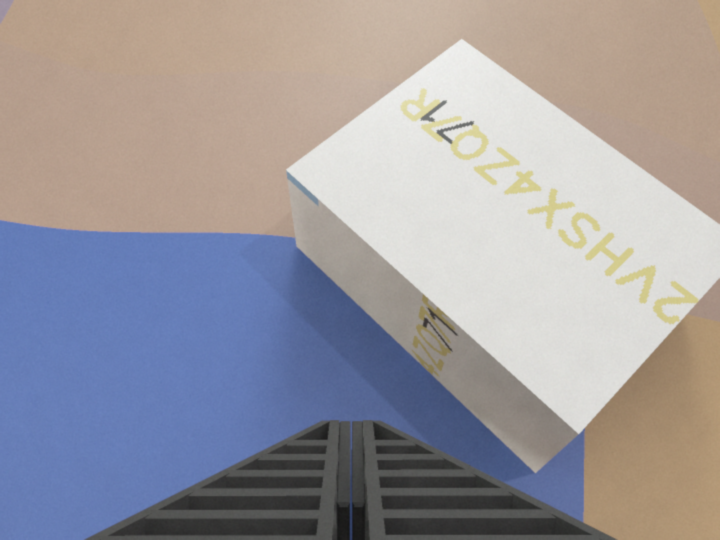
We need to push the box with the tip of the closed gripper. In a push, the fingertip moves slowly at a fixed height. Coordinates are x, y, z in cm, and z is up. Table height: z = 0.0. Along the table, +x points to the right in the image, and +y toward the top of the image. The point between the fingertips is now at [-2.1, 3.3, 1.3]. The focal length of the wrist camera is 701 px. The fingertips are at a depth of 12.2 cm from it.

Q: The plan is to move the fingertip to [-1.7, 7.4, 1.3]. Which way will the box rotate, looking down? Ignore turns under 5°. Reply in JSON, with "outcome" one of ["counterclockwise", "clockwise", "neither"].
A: {"outcome": "clockwise"}

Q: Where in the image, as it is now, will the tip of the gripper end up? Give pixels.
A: [372, 242]

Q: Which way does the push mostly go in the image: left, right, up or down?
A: up

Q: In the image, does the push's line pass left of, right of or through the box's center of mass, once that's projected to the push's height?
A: Left of it
